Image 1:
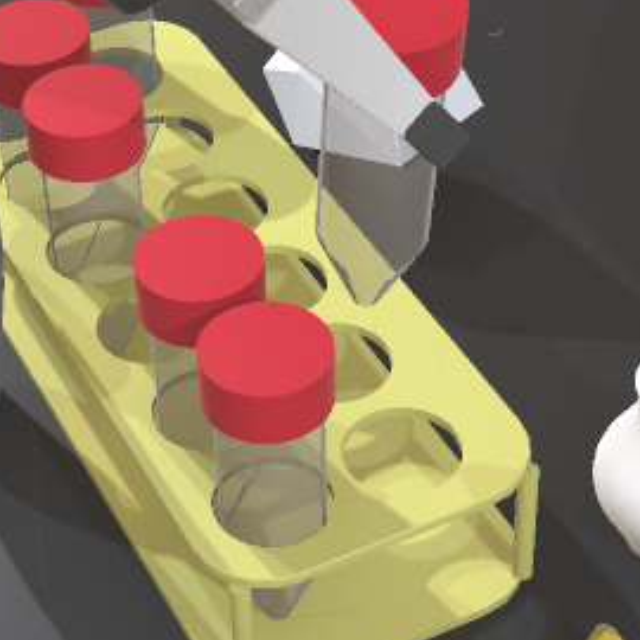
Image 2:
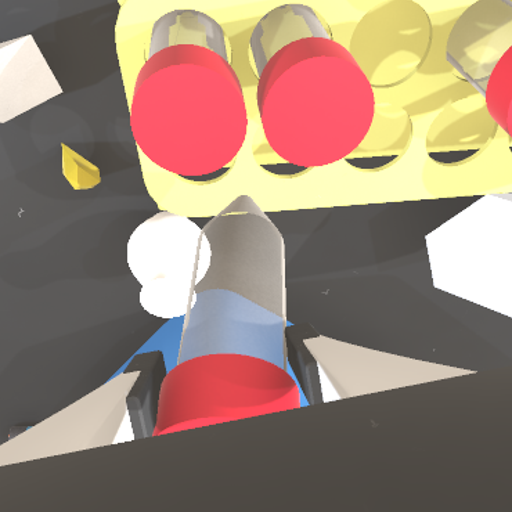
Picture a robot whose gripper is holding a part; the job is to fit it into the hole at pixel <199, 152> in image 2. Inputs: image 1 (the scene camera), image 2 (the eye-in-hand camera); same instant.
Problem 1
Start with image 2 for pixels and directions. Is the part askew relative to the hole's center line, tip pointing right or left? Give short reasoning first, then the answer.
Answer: Tip at (244, 203)
50 mm back along its center line: (236, 316)
If it were straight, that would be at (260, 314)
The difference has a component of 24.9 px left
At about 3.97 px/mm, that's 24.9 / 3.97 = 6.3 mm
Its rear end leans asin(6.3 / 50) = 7° that way, so its tip points right
Answer: Right
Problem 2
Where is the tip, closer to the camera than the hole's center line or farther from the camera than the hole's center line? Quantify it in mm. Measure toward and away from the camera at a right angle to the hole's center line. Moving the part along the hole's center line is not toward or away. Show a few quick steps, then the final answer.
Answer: Image 2: tip at (244, 203), hole at (199, 152)
Image 1: tip at (365, 296), hole at (401, 450)
Let g be the gap along the axis, d the offset away from image 2's camera, and s the offset to the right in image 2
s ≈ 13.6 mm
In image 2 it looks 15.9 mm out along the axis: 0.47 g + 0.88 d - 0.06 s = 15.9
In image 1 it looks 35.0 mm out along the axis: 0.69 g + 0.36 d + 0.63 s = 35.0
Solving: g = 39.4 mm, d = -2.0 mm
Answer: Closer, 2.0 mm
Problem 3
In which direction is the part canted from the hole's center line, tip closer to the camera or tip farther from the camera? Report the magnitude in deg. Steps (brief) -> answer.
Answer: Tip at (244, 203)
50 mm back along its center line: (236, 316)
If it were straight, that would be at (260, 314)
The difference has a component of 0.9 px farther from the camera
At about 2.73 px/mm, that's 0.9 / 2.73 = 0.3 mm
Its rear end leans asin(0.3 / 50) = 0° that way
Answer: 0 degrees
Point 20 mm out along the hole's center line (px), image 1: (402, 390)
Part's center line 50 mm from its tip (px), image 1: (380, 140)
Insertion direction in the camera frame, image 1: [0.07, 0.75, 0.66]
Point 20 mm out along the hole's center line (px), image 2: (200, 180)
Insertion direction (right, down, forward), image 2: [-0.12, -0.70, 0.71]
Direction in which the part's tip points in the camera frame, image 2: [0.01, -0.71, 0.70]
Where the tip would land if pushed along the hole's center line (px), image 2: (235, 144)
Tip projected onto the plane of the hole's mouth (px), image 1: (366, 417)
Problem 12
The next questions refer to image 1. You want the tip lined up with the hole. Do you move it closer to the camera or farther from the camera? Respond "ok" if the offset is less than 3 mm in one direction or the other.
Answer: Closer
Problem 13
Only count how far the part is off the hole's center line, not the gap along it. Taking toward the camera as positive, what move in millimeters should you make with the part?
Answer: 10.9 mm
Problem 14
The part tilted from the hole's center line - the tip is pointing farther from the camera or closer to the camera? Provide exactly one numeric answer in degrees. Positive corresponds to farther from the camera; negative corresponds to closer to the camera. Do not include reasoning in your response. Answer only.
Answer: 6
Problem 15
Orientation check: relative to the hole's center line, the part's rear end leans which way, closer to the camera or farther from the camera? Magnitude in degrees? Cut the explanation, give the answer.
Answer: Closer, 6 degrees
